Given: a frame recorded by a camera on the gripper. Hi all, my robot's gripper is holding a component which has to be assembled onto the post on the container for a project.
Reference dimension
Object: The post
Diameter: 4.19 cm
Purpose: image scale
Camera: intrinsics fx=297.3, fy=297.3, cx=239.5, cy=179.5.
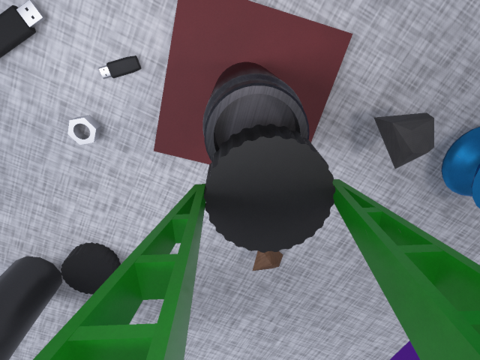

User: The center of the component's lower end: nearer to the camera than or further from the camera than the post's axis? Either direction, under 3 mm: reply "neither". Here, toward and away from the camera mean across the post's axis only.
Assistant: further

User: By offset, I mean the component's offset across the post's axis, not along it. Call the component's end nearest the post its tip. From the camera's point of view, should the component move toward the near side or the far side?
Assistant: Toward the near side.

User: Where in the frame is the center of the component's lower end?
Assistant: (265, 180)

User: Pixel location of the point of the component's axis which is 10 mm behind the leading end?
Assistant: (267, 191)

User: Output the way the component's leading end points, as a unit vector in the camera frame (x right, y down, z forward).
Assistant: [-0.02, -0.42, 0.91]

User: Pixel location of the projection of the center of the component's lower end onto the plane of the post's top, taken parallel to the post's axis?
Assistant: (264, 179)

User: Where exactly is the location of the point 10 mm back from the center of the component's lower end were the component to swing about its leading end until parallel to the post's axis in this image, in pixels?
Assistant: (267, 191)
